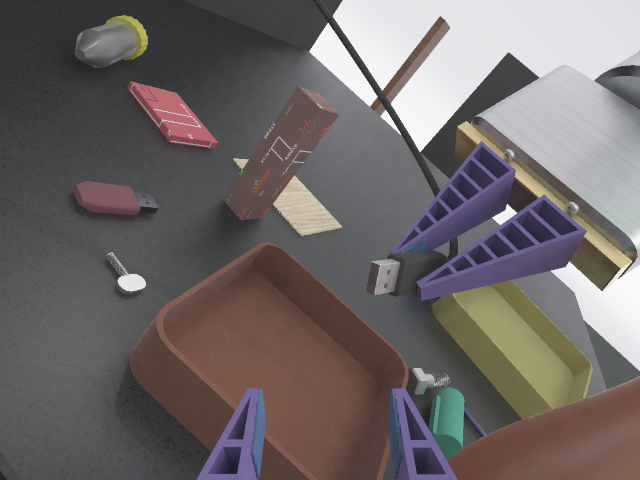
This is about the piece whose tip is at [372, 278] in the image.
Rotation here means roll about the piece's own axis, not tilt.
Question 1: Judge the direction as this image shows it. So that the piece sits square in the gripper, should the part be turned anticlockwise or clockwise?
clockwise
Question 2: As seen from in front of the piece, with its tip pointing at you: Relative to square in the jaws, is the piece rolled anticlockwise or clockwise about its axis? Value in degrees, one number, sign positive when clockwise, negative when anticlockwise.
-28
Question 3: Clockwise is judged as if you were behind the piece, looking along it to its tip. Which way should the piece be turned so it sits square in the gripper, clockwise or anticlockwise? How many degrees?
28 deg anticlockwise
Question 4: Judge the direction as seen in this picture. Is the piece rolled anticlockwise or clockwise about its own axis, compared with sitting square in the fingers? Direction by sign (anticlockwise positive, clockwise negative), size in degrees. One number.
+28
